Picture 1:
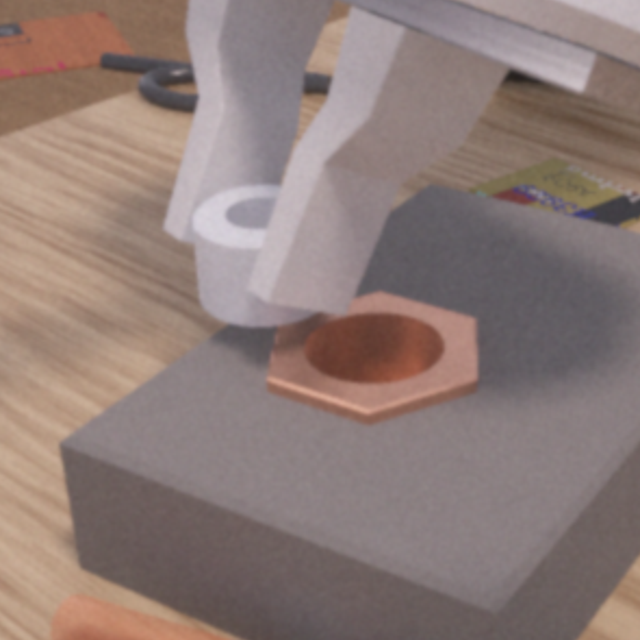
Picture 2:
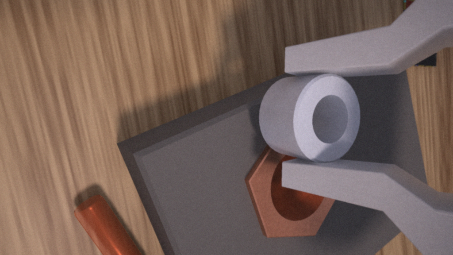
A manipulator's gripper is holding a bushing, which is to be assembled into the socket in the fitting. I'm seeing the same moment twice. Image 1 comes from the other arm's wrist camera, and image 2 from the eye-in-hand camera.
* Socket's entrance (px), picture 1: (374, 346)
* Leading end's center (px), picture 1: (266, 292)
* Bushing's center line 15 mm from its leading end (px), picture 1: (261, 215)
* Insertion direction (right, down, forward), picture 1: [0.02, 0.86, 0.50]
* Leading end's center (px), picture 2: (291, 116)
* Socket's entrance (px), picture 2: (300, 184)
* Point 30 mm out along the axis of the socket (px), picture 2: (385, 212)
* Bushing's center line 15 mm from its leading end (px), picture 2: (329, 119)
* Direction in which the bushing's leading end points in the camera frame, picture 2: [-0.46, -0.09, 0.88]
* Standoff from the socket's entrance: 3.4 mm
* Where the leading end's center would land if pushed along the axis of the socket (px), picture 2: (284, 115)
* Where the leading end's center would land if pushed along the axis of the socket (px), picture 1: (267, 309)
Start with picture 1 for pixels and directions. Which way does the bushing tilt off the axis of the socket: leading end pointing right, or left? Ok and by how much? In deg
Left, 1°
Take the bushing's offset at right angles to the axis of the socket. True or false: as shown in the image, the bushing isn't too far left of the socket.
False
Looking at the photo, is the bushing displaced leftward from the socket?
Yes
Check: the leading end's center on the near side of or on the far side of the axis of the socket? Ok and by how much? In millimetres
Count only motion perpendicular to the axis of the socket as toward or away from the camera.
Far side, 14.9 mm
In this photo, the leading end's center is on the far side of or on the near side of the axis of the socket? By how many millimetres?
Far side, 14.9 mm
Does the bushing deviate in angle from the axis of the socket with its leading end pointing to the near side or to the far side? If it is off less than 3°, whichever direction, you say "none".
none
